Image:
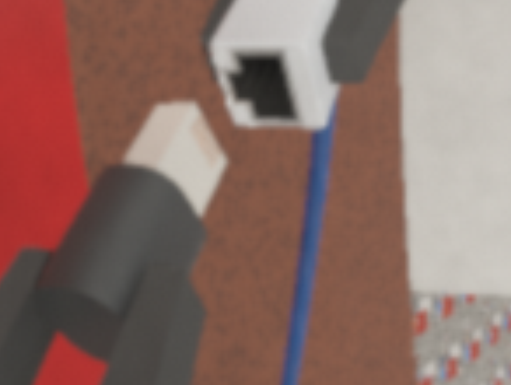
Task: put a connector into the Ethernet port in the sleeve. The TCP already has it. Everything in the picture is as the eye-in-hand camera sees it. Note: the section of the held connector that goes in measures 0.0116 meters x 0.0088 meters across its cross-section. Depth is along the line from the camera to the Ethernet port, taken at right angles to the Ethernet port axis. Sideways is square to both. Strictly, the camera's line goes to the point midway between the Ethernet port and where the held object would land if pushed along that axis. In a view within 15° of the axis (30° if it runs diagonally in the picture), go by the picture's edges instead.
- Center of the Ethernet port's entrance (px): (267, 87)
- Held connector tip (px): (192, 132)
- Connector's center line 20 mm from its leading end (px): (139, 232)
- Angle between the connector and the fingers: 2°
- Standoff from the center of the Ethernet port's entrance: 3 mm
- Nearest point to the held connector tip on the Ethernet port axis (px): (262, 98)
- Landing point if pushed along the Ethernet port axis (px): (198, 121)
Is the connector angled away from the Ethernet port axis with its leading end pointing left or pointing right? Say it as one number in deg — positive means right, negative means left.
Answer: 2
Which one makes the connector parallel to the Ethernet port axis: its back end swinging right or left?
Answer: Right
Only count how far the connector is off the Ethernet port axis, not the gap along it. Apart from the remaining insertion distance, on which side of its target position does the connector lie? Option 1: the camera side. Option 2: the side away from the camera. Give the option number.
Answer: 2
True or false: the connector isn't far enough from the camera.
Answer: False
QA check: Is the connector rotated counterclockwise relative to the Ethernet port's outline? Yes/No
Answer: Yes
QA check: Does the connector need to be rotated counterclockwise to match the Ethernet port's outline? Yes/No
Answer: No
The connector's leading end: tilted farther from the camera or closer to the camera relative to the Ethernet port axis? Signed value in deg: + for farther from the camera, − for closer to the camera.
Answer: -1
